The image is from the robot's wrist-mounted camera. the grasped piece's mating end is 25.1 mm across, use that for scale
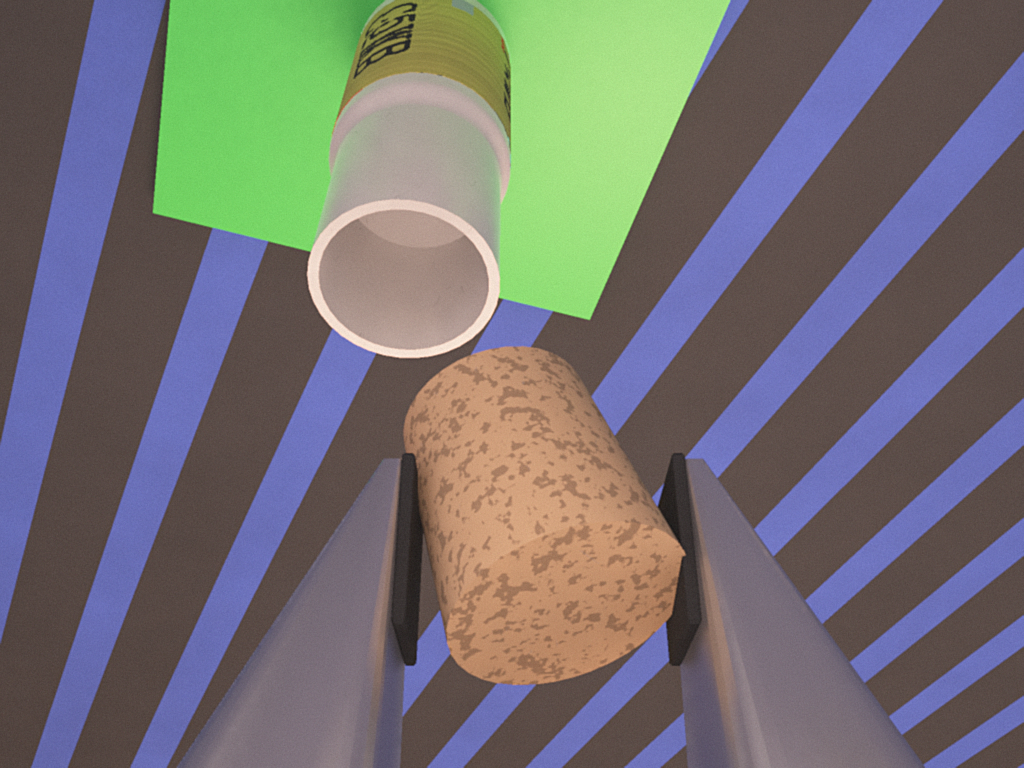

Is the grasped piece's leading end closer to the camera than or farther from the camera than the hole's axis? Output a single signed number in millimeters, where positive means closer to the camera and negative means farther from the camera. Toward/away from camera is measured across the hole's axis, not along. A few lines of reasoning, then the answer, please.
Leading end at (496, 420), hole at (404, 283)
Gap along the axis ≈ 31.9 mm
Pushed straight in, it lands at (498, 276)
Its miss has a component of 15.1 px closer to the camera
Scale that way ≈ 5.5 px/mm
Offset = 15.1 / 5.5 = 2.7 mm
Answer: +2.7
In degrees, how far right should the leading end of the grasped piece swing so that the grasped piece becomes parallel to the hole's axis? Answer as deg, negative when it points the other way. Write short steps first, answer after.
Leading end at (496, 420)
20 mm back along its center line: (543, 539)
If it were straight, that would be at (494, 543)
The difference has a component of 48.6 px right
At about 8.98 px/mm, that's 48.6 / 8.98 = 5.4 mm
Its rear end leans asin(5.4 / 20) = 16° that way, so its leading end points left
Answer: +16
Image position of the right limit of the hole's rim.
(488, 290)
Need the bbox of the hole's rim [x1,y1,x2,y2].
[318, 209, 488, 349]
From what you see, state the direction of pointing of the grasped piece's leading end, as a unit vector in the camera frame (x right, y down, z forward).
[-0.27, -0.64, 0.72]
